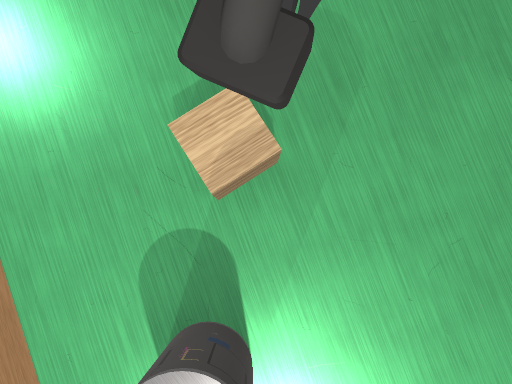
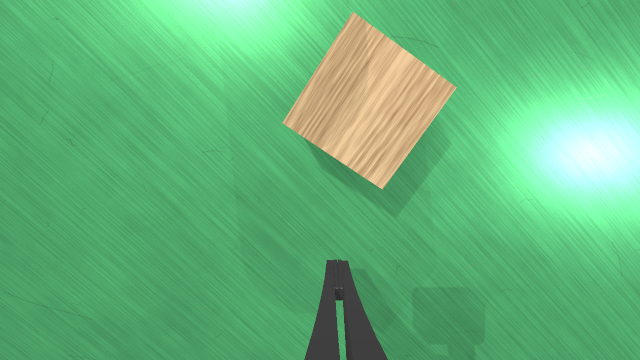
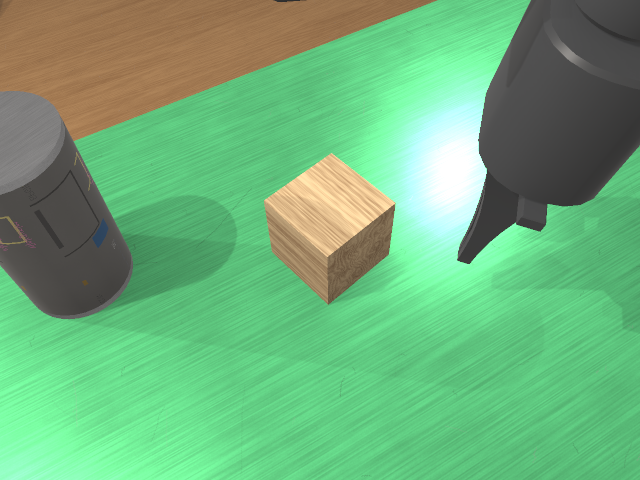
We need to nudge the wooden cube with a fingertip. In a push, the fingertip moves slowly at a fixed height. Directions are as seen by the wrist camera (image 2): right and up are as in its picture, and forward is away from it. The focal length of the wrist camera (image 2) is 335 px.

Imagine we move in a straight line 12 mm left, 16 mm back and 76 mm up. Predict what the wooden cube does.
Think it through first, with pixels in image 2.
The push goes from [336, 264] to [313, 109].
In image 2, it goes mostly up.
The center of mass is at [361, 105].
The push's line passes left of the center of mass.
Pushing up, left of the center of mass, turns it clockwise.
Answer: It slides, and turns clockwise by about 25° (seen from above).
